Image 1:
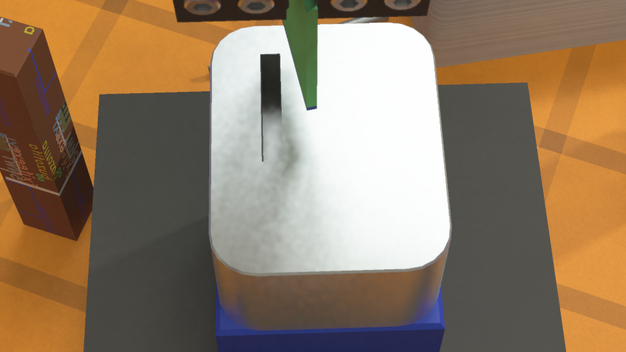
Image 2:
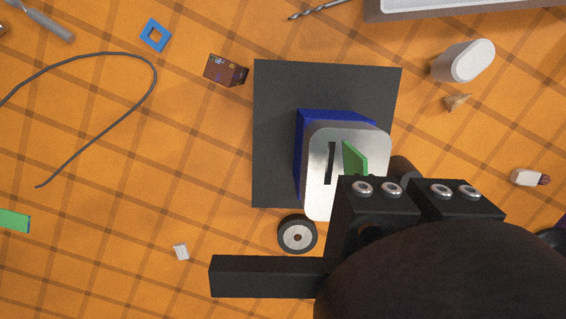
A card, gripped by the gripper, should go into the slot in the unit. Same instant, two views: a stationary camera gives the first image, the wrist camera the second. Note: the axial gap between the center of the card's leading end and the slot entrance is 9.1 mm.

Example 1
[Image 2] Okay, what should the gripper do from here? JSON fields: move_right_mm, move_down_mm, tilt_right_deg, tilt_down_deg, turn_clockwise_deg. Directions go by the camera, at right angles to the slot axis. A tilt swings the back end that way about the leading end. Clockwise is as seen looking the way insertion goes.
{"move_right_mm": -6.0, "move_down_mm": 4.4, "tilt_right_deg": 0, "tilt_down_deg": 0, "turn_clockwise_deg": 11}
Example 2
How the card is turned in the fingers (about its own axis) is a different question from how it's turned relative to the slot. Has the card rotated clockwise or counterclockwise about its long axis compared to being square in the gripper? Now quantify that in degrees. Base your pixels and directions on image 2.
11° counterclockwise
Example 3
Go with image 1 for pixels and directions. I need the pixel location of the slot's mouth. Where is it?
[271, 106]
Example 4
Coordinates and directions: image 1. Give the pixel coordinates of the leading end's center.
[298, 61]
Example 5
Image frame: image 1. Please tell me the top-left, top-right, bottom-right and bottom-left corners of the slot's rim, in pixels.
[260, 54], [280, 53], [282, 161], [261, 161]
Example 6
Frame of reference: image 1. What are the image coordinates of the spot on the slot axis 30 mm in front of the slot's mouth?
[266, 17]
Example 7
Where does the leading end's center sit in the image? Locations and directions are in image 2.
[345, 161]
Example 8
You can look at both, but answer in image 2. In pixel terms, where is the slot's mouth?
[329, 163]
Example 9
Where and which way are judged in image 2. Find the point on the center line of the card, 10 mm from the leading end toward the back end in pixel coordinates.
[350, 168]
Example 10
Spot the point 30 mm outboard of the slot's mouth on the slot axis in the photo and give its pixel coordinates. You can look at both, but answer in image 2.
[343, 185]
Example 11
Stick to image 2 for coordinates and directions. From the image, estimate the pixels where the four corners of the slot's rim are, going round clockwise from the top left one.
[328, 141], [336, 141], [330, 185], [323, 184]
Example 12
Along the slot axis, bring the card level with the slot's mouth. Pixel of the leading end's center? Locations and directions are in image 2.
[340, 156]
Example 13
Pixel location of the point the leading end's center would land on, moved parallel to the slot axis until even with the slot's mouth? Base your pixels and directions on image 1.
[298, 86]
